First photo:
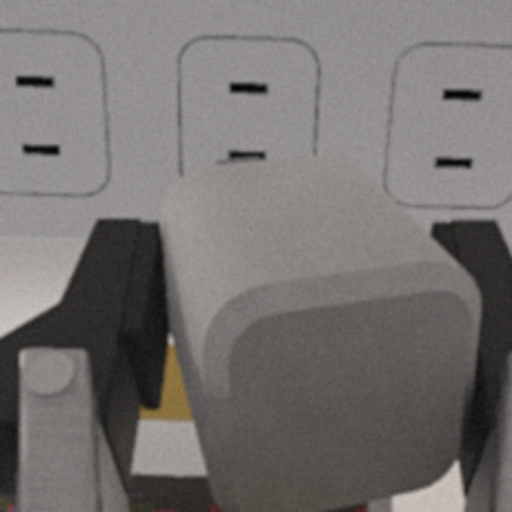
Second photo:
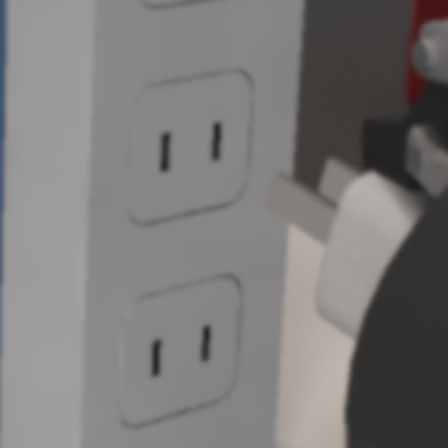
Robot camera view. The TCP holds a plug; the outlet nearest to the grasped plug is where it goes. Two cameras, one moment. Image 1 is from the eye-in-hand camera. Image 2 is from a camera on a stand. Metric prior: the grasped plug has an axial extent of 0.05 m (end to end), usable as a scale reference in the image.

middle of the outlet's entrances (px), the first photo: (247, 122)
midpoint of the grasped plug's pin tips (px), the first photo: (238, 202)
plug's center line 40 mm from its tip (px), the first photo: (319, 350)
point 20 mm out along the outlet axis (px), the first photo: (242, 162)
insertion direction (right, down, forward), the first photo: [0.02, -0.40, 0.92]
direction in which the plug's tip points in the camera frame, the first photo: [-0.25, -0.39, 0.89]
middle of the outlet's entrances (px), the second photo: (191, 146)
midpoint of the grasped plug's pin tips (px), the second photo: (298, 181)
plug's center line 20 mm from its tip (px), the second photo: (389, 238)
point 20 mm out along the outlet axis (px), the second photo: (277, 169)
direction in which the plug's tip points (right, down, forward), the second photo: [-0.62, -0.51, 0.60]
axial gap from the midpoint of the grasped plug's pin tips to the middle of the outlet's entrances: 27.7 mm
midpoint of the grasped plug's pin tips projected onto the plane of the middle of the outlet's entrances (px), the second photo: (177, 148)
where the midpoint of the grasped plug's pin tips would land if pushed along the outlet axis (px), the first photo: (246, 140)
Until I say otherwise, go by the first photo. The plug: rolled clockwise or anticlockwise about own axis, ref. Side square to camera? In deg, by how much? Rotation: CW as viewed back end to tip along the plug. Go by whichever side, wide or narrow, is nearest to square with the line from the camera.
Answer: clockwise, 25°
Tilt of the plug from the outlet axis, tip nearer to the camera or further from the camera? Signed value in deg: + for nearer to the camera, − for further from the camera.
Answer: -2
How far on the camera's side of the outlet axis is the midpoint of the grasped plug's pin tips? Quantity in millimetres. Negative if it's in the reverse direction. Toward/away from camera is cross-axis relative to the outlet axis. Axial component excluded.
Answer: -3.4
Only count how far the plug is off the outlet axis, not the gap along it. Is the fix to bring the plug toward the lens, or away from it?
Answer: Toward the lens, 3.4 mm.
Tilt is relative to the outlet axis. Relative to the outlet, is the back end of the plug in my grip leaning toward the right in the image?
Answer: Yes
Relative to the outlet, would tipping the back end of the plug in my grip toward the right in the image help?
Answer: No
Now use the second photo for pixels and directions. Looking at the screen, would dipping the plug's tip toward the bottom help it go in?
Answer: Yes
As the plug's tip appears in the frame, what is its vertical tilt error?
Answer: Tip tilted up
